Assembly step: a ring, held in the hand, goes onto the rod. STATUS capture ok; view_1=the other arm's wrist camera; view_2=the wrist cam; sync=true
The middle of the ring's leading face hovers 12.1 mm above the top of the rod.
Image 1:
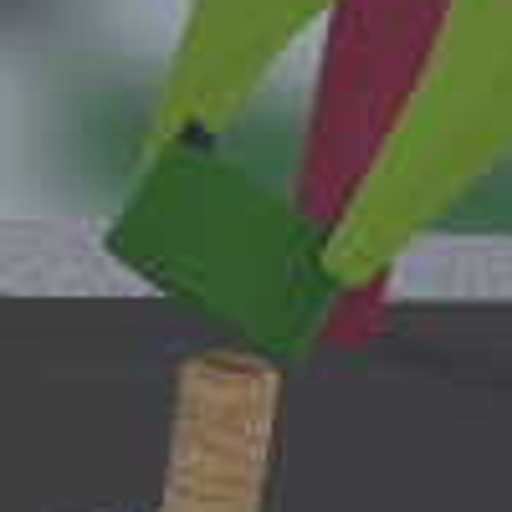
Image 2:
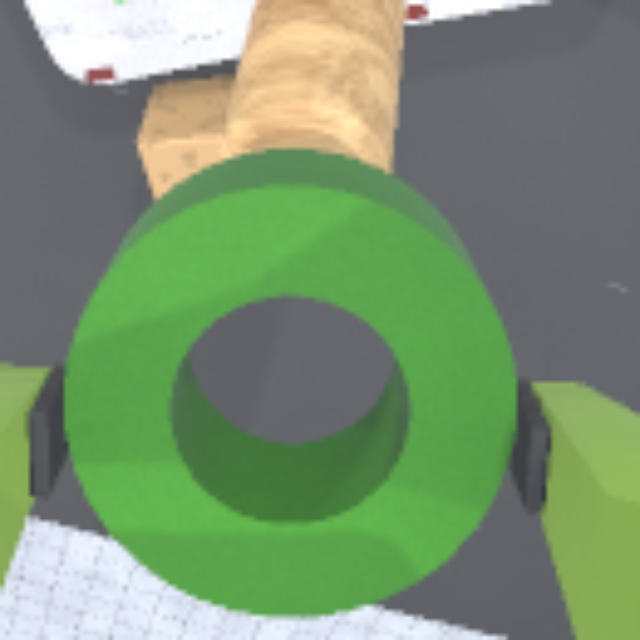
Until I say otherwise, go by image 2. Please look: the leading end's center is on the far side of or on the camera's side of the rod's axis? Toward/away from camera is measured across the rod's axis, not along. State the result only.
far side

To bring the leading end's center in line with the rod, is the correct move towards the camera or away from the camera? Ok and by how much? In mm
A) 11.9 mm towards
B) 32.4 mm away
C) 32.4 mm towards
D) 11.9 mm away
A

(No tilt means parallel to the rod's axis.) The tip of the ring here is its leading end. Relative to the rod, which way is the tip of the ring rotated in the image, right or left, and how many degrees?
Left, 1.8 degrees

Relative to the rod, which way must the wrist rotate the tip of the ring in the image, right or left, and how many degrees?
Right, 1.8 degrees

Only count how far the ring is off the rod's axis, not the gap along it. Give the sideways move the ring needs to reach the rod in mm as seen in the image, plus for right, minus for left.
-1.8 mm

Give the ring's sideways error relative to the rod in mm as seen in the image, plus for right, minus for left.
+1.8 mm

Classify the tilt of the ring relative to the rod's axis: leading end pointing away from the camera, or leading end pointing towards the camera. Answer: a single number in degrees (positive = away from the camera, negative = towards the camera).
30.3

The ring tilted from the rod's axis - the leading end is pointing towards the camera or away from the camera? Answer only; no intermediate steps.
away

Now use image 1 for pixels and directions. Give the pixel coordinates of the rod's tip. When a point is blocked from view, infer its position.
(232,362)

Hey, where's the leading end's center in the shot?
(197,306)

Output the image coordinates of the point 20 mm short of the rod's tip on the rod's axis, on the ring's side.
(248,259)

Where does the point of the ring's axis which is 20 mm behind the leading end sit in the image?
(256,213)

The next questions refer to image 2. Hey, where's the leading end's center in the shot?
(292,345)

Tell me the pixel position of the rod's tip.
(301,182)

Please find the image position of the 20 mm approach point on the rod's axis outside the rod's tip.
(278,317)

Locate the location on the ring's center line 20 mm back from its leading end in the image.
(290,408)

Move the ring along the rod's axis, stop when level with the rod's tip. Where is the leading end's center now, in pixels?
(304,266)

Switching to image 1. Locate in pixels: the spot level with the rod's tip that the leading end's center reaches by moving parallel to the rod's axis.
(188,369)

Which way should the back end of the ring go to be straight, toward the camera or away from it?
Toward the camera, by 18.9°.
